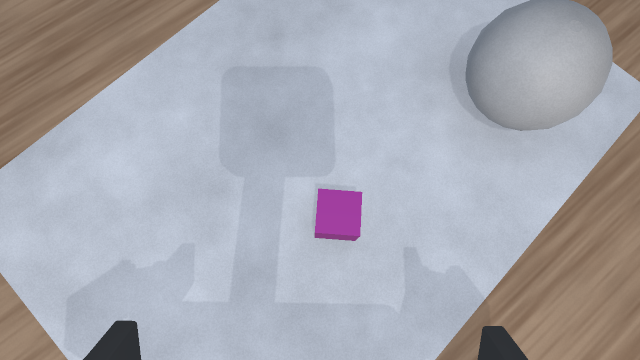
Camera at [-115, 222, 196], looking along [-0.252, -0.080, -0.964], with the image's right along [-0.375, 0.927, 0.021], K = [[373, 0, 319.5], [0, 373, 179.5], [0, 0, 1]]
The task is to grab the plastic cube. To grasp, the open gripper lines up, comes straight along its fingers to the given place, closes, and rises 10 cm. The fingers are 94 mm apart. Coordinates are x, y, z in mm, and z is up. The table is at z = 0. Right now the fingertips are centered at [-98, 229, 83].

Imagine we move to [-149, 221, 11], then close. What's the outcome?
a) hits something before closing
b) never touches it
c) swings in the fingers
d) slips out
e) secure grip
e

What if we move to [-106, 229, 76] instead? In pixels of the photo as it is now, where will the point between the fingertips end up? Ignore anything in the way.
[321, 317]
